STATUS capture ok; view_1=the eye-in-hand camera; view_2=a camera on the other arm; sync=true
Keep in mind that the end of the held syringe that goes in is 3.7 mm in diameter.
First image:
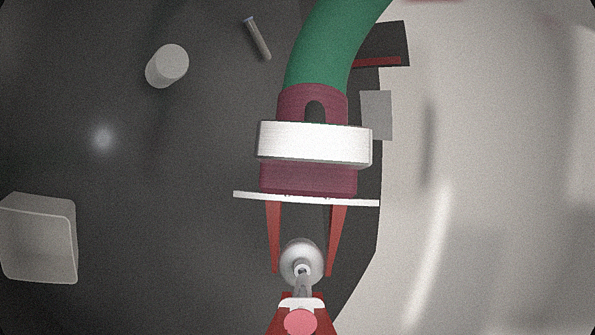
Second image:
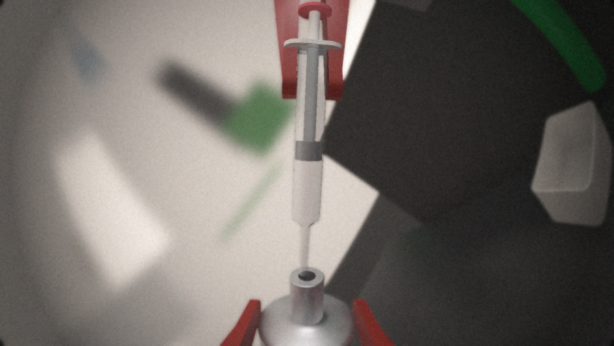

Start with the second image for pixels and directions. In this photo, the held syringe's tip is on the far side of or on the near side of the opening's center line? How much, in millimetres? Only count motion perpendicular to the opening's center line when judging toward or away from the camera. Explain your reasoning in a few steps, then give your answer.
The second image: tip at [303, 273], opening at [306, 275]
The first image: tip at [304, 273], opening at [302, 271]
Let g be the gap along the axis, d the offset away from the second image's camera, and s the offset to the right in the second image
s ≈ -1.5 mm
In the second image it looks 0.8 mm out along the axis: 0.81 g + 0.59 d + 0.01 s = 0.8
In the first image it looks 1.2 mm out along the axis: 0.22 g + 0.96 d - 0.15 s = 1.2
Solving: g = 0.3 mm, d = 0.9 mm
Final answer: 0.9 mm to the far side
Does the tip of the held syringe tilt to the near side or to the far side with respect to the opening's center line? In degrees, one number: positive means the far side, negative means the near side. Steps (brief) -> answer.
If it were straight, the held syringe would be seen about 54° from end-on
It's seen about 53° from end-on
Its rear end leans 54 - 53 = 1° to the near side, so its tip points to the far side
Final answer: 1
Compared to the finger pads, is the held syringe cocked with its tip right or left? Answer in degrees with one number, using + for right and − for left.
-1
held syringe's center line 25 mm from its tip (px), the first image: [303, 279]
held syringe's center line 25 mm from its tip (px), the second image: [305, 217]
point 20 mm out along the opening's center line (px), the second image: [306, 231]
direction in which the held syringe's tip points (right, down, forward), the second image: [-0.04, 0.98, 0.19]
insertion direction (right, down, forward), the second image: [0.00, 0.99, 0.16]
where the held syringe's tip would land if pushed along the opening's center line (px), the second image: [303, 274]
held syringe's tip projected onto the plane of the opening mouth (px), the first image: [304, 272]
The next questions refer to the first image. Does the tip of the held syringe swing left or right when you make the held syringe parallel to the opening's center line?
left
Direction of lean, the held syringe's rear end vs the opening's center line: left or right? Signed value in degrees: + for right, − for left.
-2
